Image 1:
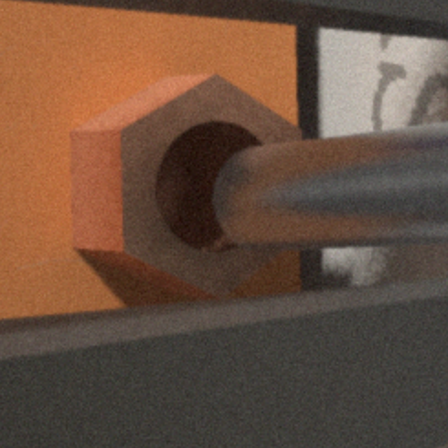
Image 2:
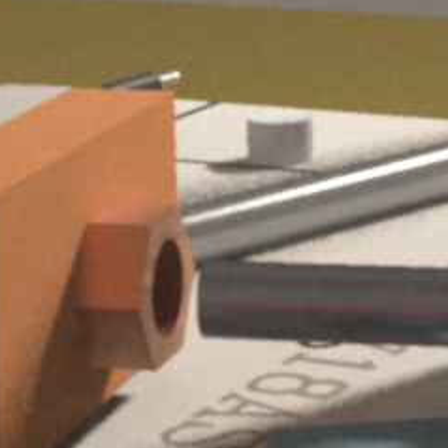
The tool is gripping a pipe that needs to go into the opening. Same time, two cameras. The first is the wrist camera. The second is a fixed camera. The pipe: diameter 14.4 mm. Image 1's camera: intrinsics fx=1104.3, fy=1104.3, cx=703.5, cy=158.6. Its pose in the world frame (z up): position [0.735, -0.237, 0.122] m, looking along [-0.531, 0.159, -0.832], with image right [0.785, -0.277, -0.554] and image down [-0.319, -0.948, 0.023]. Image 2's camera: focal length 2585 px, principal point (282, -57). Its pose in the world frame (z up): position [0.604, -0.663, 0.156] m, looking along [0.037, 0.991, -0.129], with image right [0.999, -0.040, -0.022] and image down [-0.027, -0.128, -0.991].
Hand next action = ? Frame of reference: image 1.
Swing the pipe's tail end 4 deg down in the image, pivoting on its tip. Shift the pipe 2 mm up in the image and 1 mm closer to the camera. Then slide it straight in.
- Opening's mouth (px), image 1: (218, 186)
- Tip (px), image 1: (261, 199)
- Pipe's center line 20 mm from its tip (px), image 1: (357, 190)
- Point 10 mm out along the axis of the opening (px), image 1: (262, 187)
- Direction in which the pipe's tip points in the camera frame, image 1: [-0.83, 0.07, 0.55]
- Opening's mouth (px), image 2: (167, 287)
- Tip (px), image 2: (205, 299)
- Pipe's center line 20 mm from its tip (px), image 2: (312, 302)
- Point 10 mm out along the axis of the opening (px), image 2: (219, 290)
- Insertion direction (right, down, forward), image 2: [-0.96, -0.01, 0.28]
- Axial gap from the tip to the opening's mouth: 8 mm
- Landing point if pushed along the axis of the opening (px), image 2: (165, 296)
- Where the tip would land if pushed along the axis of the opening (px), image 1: (227, 198)
